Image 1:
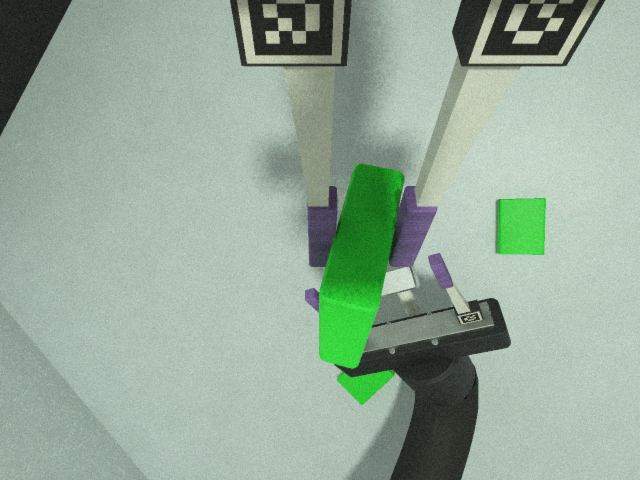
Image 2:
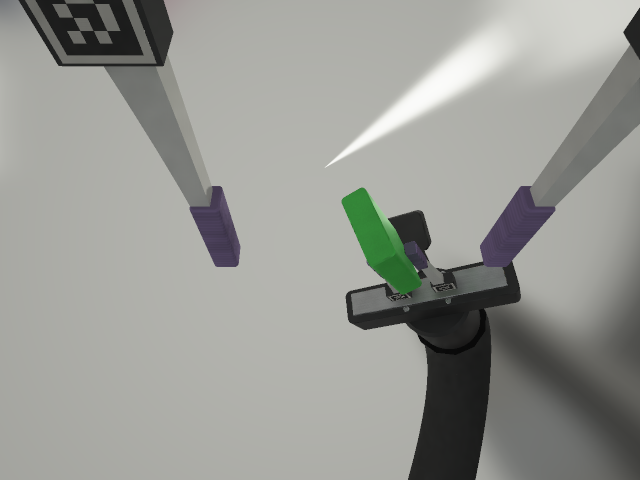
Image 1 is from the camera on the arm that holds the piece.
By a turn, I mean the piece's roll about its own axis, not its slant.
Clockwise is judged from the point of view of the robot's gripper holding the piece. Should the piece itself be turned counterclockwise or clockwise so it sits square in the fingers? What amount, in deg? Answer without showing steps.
14.8° counterclockwise

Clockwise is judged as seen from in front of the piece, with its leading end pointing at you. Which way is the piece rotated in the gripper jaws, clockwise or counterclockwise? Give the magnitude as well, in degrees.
14.8° counterclockwise
